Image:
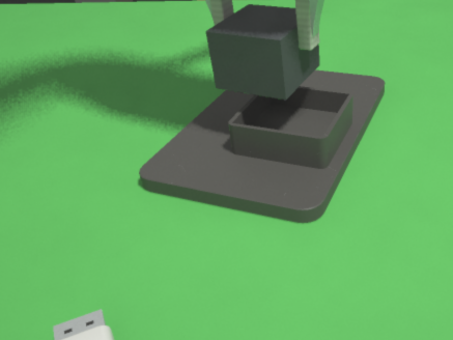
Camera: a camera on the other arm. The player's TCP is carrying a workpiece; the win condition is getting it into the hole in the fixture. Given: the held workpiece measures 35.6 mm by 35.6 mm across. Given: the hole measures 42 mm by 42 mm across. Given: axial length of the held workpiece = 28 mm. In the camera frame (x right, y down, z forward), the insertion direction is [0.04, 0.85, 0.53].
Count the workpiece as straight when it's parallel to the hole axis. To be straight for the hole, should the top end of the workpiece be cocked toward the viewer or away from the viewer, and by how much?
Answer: Away from the viewer, 2°

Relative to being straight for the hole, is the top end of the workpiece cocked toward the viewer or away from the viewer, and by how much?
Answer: Toward the viewer, 2°

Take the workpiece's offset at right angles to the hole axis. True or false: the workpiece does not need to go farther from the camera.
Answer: True

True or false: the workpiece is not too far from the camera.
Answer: False

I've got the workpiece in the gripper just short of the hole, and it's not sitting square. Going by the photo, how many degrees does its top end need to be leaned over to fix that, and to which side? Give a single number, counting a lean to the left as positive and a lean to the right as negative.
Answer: -2°

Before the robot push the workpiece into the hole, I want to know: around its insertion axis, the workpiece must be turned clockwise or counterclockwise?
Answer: Counterclockwise

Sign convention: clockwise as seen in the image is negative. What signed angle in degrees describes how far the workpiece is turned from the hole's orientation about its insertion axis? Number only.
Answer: -6

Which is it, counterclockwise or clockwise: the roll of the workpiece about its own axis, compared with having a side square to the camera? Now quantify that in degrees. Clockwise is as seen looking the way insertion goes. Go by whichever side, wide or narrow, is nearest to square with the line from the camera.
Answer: 31° clockwise
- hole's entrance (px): (293, 107)
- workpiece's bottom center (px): (269, 77)
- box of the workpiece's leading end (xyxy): [217, 58, 318, 100]
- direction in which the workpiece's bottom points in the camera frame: [0.07, 0.83, 0.56]
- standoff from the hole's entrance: 11.8 mm
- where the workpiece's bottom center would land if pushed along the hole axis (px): (271, 100)
